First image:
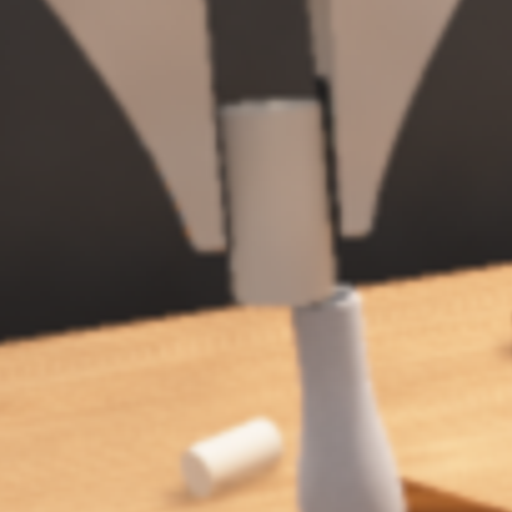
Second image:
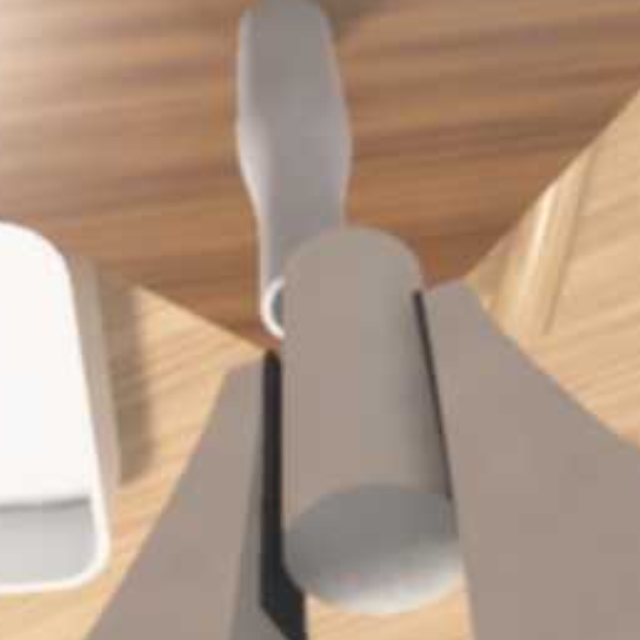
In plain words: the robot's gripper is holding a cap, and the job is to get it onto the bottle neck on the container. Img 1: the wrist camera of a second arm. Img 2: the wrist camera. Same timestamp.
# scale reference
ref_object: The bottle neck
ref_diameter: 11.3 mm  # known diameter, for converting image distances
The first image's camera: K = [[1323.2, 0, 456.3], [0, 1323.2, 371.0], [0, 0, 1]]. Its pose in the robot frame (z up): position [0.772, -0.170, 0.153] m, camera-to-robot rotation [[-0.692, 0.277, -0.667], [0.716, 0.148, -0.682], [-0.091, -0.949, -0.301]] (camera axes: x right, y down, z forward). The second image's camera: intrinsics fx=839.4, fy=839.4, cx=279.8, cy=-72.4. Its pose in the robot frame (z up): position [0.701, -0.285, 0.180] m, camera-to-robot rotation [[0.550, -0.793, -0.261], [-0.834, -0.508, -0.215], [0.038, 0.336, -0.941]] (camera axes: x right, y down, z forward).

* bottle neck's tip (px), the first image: (324, 297)
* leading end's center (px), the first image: (285, 296)
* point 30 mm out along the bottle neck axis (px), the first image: (300, 107)
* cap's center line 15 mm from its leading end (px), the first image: (276, 201)
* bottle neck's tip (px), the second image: (309, 307)
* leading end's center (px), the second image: (351, 280)
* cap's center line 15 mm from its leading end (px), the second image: (363, 396)
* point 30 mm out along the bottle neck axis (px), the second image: (335, 581)
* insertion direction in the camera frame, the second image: [-0.04, -0.34, 0.94]
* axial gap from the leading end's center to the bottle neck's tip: 0.002 m
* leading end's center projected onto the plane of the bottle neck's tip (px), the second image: (349, 269)
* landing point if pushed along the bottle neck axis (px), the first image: (287, 307)
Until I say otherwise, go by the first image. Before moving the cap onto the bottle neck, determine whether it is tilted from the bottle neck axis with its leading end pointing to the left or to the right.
left
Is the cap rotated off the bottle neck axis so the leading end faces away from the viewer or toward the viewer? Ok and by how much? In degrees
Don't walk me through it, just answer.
0.0°
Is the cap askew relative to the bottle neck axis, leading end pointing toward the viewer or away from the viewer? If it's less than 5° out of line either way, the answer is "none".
none
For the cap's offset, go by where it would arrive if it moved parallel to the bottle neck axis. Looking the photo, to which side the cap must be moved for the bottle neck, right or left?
Right
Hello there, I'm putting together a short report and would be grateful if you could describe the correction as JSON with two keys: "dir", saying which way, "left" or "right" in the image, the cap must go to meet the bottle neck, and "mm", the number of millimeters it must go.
{"dir": "right", "mm": 6}
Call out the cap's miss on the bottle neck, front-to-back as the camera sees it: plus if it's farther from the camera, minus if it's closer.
-4 mm
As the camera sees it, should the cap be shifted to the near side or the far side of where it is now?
the far side
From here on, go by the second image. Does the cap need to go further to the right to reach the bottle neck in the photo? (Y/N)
N
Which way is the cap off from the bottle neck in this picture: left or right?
right
